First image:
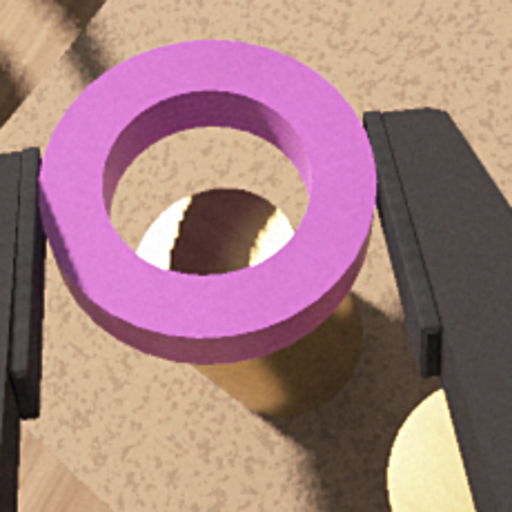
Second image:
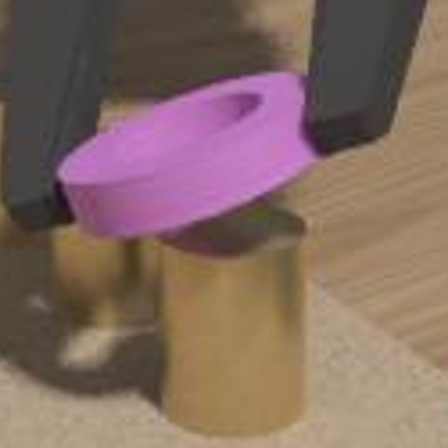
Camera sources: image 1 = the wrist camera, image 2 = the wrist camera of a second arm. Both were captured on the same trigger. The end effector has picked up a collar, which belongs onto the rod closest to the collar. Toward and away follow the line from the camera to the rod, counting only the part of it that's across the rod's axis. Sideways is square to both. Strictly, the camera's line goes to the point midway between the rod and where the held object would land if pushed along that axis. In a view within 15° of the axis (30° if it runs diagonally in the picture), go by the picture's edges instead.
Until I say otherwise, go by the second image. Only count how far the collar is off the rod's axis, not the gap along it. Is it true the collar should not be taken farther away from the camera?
No
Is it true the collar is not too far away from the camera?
Yes
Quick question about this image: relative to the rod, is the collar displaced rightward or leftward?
It's displaced leftward.
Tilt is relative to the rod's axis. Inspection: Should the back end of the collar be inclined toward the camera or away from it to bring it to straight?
The back end should be inclined 4.1° toward the camera.
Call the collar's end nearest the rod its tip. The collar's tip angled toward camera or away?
toward
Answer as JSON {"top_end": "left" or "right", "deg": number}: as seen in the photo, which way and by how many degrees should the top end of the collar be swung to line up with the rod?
{"top_end": "right", "deg": 18.5}
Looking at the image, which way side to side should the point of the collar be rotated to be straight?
Left
